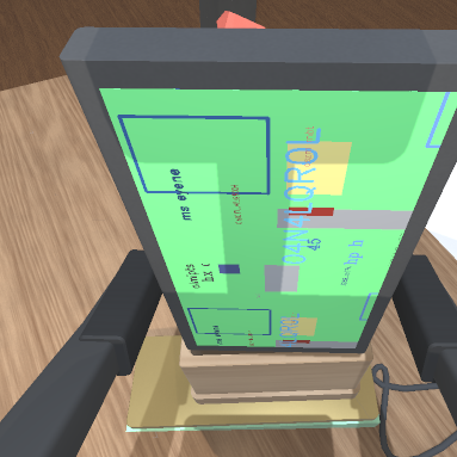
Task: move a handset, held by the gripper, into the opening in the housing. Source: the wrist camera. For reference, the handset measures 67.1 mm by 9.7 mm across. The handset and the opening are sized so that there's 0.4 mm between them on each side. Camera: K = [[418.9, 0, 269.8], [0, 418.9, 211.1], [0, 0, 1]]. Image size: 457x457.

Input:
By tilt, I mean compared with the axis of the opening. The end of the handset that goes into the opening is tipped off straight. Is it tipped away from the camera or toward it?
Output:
toward
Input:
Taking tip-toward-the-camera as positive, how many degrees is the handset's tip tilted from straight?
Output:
2 degrees
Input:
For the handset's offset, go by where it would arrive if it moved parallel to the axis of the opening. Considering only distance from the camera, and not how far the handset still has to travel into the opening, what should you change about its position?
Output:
Move it farther from the camera
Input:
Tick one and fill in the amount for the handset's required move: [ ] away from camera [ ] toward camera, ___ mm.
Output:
Away from camera, 3.4 mm
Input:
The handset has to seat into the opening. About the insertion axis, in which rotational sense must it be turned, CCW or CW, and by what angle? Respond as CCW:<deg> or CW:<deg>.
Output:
CCW:3
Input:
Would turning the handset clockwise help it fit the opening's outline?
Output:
No.
